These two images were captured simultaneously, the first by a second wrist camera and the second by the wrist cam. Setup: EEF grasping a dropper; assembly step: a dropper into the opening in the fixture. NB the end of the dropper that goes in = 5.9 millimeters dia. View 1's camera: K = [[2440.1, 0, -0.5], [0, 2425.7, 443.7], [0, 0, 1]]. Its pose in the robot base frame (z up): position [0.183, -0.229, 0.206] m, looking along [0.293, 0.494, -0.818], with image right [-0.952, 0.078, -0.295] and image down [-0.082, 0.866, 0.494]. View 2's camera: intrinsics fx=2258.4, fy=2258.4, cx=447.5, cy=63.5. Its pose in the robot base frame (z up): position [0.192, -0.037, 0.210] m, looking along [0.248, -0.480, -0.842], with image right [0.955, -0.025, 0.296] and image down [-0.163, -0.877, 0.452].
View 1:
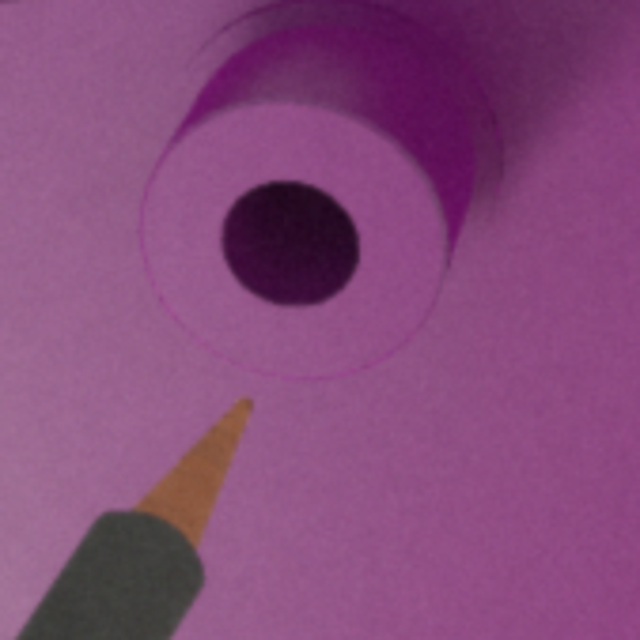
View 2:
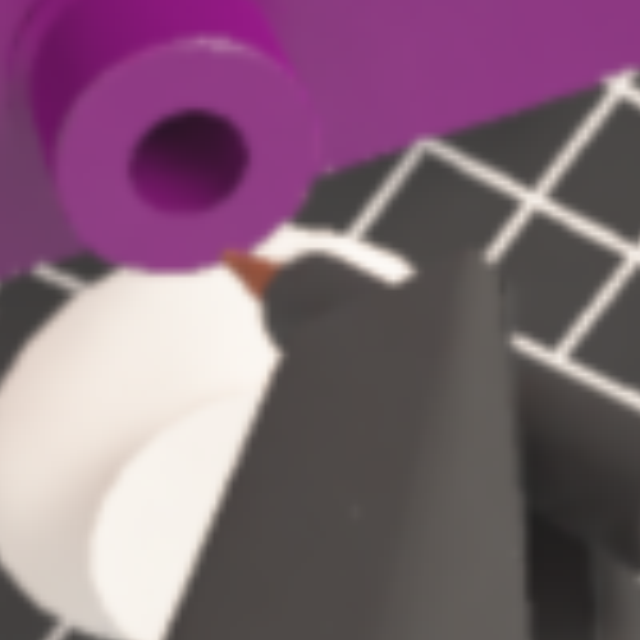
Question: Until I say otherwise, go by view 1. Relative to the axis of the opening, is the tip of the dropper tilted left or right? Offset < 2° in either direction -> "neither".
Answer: Right
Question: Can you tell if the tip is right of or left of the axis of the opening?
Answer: Right
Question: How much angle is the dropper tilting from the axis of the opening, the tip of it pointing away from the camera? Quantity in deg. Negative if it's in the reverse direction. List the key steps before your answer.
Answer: Tip at [246, 402]
20 mm back along its center line: [123, 593]
If it were straight, that would be at [182, 545]
The difference has a component of 78.8 px farther from the camera
At about 11.93 px/mm, that's 78.8 / 11.93 = 6.6 mm
Its rear end leans asin(6.6 / 20) = 19° that way, so its tip points closer to the camera
Answer: -19
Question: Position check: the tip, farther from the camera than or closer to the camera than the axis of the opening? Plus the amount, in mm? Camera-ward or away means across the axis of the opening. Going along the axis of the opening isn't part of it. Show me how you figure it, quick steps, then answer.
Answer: View 1: tip at [246, 402], opening at [289, 244]
View 2: tip at [225, 256], opening at [189, 163]
Let g be the gap along the axis, d the offset away from view 1's camera, and s the offset to the right in view 1
s ≈ 1.9 mm
In view 1 it looks 11.8 mm out along the axis: 0.47 g + 0.88 d - 0.01 s = 11.8
In view 2 it looks 8.4 mm out along the axis: 0.53 g - 0.68 d - 0.51 s = 8.4
Solving: g = 20.7 mm, d = 2.4 mm
Answer: Farther, 2.4 mm
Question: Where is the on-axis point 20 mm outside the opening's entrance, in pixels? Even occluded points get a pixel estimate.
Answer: [235, 361]
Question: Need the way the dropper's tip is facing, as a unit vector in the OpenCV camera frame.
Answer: [0.48, -0.67, 0.57]
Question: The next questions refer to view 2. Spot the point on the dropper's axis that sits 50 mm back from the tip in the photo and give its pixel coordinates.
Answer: [541, 434]
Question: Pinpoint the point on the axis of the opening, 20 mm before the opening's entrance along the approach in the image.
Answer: [236, 278]
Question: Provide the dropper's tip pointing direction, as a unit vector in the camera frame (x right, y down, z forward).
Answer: [-0.49, -0.16, 0.85]
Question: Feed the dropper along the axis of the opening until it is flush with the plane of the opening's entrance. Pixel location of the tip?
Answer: [177, 137]
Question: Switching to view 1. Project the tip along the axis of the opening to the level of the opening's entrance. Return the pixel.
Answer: [301, 278]
